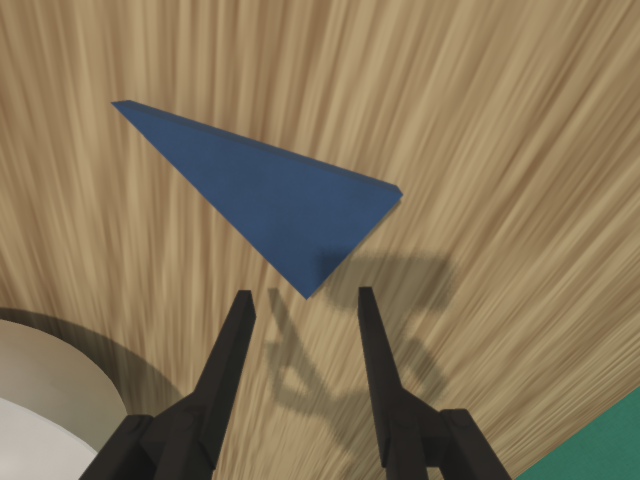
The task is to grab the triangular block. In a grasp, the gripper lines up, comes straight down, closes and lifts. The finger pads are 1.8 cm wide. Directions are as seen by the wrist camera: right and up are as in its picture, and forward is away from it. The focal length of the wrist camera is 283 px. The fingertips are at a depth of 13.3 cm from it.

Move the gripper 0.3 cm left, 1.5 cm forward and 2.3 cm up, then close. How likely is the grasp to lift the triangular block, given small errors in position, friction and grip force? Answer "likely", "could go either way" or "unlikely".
unlikely
